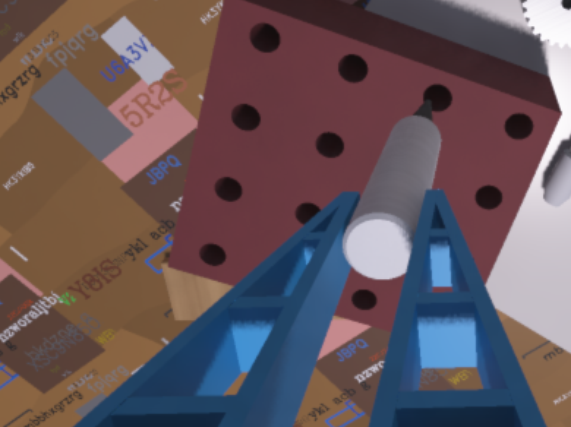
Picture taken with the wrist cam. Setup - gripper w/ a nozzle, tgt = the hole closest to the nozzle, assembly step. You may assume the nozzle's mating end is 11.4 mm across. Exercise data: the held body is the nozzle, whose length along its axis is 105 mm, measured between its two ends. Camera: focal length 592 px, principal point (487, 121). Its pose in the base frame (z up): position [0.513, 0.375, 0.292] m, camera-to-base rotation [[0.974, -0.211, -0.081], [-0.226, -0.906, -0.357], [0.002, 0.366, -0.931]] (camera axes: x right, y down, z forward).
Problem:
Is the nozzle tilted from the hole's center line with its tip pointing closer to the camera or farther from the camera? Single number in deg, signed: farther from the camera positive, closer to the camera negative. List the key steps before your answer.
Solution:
If it were straight, the nozzle would be seen about 20° from end-on
It's seen about 18° from end-on
Its rear end leans 20 - 18 = 2° closer to the camera, so its tip points farther from the camera
=> 2
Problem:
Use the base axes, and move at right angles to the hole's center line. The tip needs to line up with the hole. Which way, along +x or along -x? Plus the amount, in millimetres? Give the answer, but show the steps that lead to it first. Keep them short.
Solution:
Move right ≈ 3.2 mm, along [0.88, -0.47, 0.00]
Move farther from the camera ≈ 8.3 mm, along [-0.47, -0.88, 0.00]
x: 3.2 × 0.88 + 8.3 × -0.47 = -1.1 mm
=> -x, 1.1 mm
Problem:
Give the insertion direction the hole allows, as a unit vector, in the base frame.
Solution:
[0.00, 0.00, -1.00]
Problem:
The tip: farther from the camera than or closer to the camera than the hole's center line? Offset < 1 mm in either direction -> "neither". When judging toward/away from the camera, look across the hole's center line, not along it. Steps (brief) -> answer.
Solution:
Tip at (428, 102), hole at (437, 98)
Gap along the axis ≈ 30.0 mm
Pushed straight in, it lands at (434, 78)
Its miss has a component of 18.5 px closer to the camera
Scale that way ≈ 2.24 px/mm
Offset = 18.5 / 2.24 = 8.3 mm
=> Closer
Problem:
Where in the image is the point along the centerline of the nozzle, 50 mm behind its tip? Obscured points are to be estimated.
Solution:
(411, 151)
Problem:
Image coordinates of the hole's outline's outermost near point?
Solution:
(441, 84)
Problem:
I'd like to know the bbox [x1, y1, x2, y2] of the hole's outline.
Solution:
[422, 84, 452, 111]
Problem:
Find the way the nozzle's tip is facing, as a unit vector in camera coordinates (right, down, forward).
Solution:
[0.00, -0.32, 0.95]
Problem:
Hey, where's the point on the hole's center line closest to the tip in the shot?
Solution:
(431, 124)
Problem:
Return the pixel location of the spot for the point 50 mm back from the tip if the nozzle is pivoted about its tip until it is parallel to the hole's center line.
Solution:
(412, 159)
